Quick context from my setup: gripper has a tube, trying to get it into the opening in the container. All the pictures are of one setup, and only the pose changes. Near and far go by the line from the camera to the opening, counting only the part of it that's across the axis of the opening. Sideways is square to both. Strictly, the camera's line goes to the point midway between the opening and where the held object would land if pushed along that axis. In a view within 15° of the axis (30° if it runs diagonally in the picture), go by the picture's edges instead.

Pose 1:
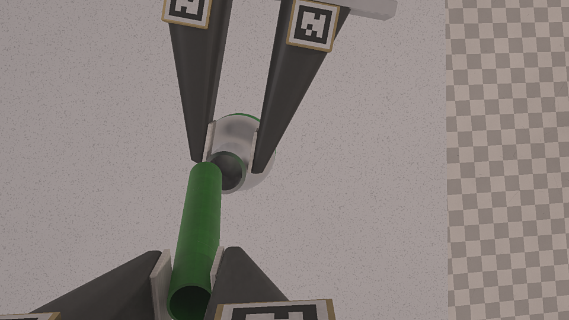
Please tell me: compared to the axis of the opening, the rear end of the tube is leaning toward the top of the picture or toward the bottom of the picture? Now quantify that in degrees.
down, 11.5°

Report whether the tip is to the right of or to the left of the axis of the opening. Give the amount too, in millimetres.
left, 4 mm
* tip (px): [205, 176]

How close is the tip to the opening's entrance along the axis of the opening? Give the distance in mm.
Unclear from nearly end-on: roughly 22 to 46 mm. A side view would help.

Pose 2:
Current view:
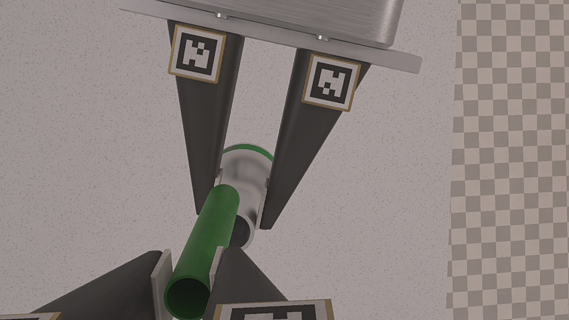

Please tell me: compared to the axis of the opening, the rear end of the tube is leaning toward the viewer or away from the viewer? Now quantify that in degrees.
0.0°

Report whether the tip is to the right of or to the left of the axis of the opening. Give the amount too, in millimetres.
left, 6 mm
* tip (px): [223, 199]
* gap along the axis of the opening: 9 mm

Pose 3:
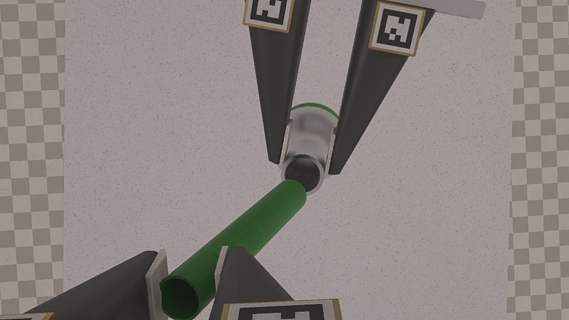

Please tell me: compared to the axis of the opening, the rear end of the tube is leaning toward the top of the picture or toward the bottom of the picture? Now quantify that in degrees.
down, 1.6°

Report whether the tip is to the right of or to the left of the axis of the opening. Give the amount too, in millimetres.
left, 2 mm
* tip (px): [291, 195]

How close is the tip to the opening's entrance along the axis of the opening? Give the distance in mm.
Unclear from nearly end-on: roughly 25 to 50 mm. A side view would help.

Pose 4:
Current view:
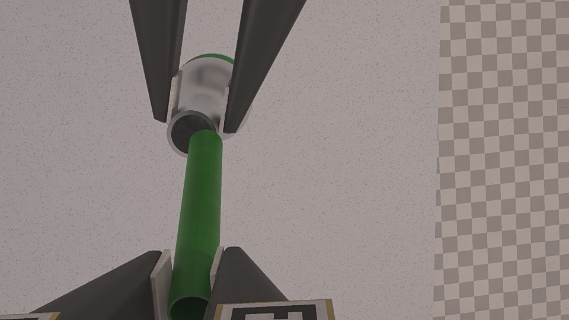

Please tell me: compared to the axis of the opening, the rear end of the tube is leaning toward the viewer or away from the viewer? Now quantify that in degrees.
away, 10.6°

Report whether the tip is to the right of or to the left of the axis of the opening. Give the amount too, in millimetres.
right, 6 mm
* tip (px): [206, 144]
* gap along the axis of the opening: 3 mm

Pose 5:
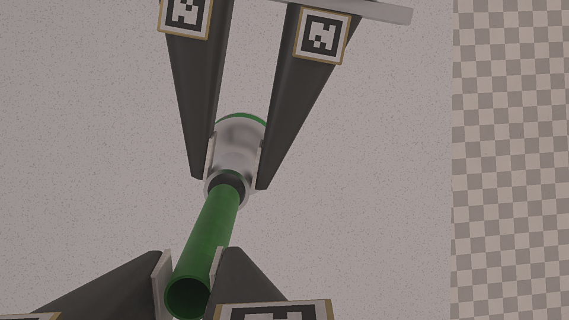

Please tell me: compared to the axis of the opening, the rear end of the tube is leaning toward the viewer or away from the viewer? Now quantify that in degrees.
0.0°

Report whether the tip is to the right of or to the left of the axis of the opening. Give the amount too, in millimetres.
0 mm
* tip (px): [223, 199]
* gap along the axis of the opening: 10 mm

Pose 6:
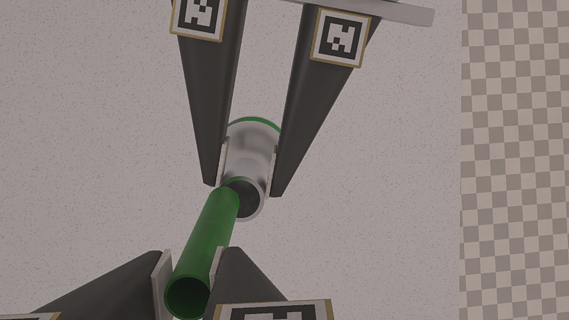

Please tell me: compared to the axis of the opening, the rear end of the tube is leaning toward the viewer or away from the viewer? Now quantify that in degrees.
toward, 0.8°

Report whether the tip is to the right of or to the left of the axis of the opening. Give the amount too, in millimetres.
left, 5 mm
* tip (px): [223, 202]
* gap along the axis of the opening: 2 mm

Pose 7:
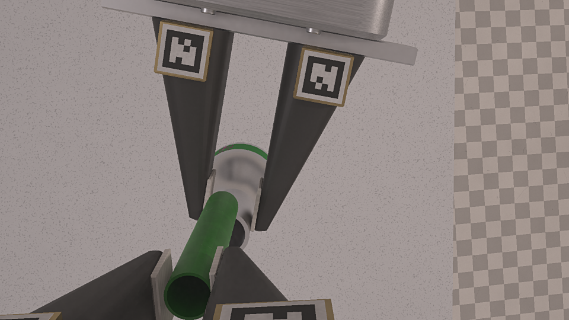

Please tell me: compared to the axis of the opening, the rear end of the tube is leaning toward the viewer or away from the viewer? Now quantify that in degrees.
toward, 2.1°

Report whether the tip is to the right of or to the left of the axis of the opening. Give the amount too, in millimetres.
left, 4 mm
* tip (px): [222, 206]
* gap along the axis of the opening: 2 mm

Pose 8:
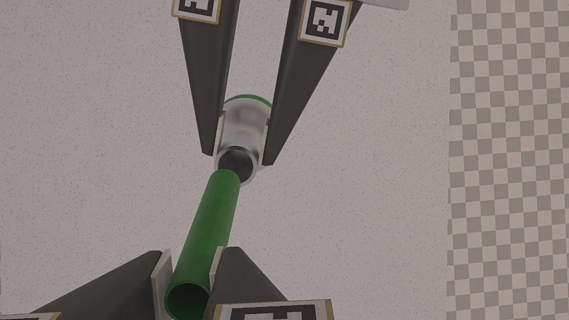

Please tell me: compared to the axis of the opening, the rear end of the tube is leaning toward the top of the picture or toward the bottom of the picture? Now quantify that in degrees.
down, 3.5°

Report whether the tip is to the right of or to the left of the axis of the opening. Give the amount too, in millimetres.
left, 2 mm
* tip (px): [224, 184]

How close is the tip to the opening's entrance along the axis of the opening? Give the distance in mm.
Unclear from nearly end-on: roughly 24 to 48 mm. A side view would help.
